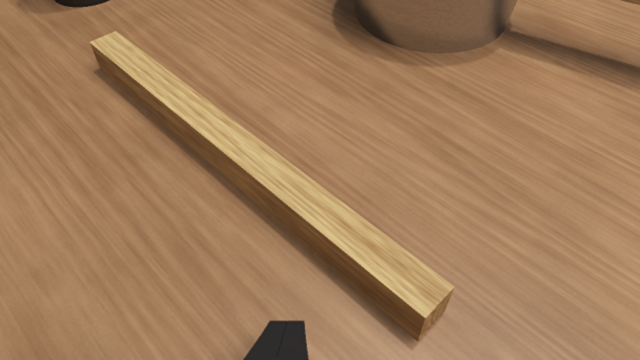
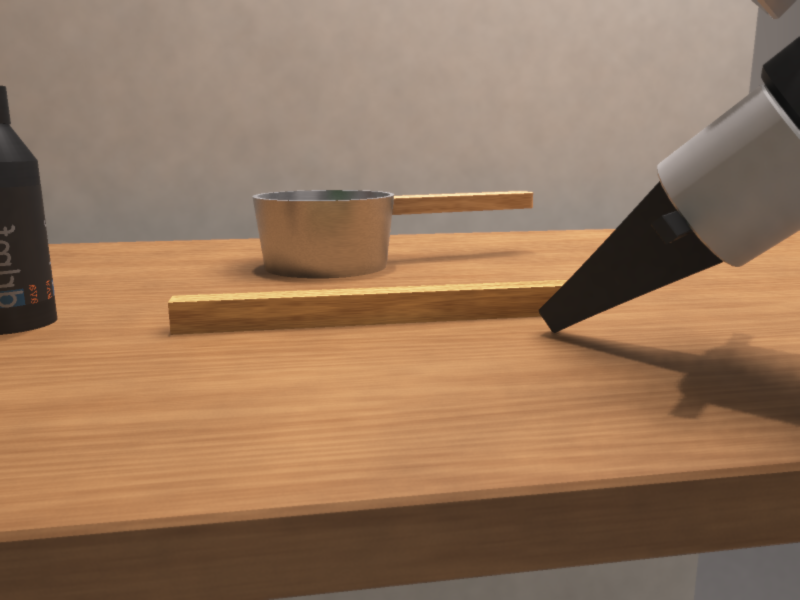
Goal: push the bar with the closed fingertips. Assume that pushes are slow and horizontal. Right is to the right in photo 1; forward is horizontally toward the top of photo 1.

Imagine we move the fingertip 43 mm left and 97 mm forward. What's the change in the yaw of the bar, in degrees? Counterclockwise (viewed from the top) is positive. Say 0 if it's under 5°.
0

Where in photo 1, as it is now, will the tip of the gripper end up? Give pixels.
(206, 145)
